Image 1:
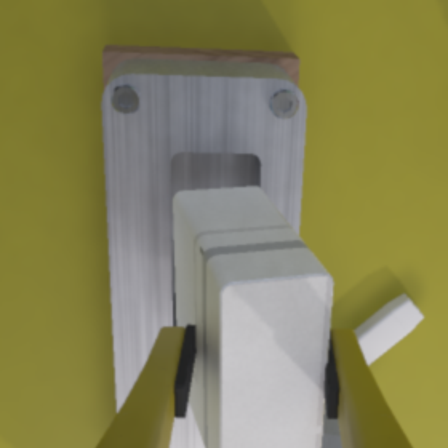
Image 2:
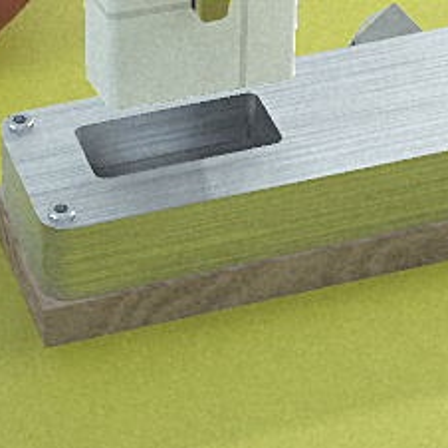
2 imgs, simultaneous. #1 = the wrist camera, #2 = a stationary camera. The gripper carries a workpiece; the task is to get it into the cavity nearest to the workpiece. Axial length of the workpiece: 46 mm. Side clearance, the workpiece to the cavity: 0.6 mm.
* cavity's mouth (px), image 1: (215, 248)
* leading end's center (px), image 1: (218, 285)
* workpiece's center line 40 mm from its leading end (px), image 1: (265, 375)
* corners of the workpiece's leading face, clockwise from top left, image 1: (172, 190), (263, 185), (258, 365), (177, 376)
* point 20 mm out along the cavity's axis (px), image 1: (219, 280)
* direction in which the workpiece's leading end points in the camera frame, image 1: [-0.31, -0.47, 0.83]
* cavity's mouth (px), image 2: (177, 134)
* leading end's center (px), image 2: (189, 77)
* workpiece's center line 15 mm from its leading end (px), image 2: (190, 20)
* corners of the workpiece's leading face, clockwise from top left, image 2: (83, 75), (265, 44), (296, 79), (110, 112)
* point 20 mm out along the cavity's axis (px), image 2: (179, 68)
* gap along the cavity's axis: 16.7 mm
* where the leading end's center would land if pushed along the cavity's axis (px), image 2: (187, 132)
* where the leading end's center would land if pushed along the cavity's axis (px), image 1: (215, 258)
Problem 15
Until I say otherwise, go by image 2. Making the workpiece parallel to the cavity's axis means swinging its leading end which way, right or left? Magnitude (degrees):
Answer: left, 1.1 deg
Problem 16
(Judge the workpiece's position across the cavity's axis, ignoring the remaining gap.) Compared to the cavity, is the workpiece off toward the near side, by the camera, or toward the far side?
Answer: Toward the far side, 0.9 mm.
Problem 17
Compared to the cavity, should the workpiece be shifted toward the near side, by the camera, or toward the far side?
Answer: Toward the near side, 0.9 mm.
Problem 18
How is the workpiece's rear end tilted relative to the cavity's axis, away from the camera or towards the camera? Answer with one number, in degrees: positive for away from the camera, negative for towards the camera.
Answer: 10.1
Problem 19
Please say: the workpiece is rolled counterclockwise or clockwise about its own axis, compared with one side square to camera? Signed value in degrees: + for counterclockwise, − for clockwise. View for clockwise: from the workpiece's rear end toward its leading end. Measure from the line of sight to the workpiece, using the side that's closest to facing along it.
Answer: 20.6
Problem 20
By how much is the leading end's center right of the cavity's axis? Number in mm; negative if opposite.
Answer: 2.4
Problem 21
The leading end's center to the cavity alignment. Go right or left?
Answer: left
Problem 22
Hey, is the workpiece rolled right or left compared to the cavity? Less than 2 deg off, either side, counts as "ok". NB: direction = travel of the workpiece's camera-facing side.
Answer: ok
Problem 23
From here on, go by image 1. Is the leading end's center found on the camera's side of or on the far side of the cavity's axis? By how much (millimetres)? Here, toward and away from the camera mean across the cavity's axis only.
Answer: far side, 2.6 mm
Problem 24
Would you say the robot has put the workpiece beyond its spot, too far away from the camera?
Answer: Yes
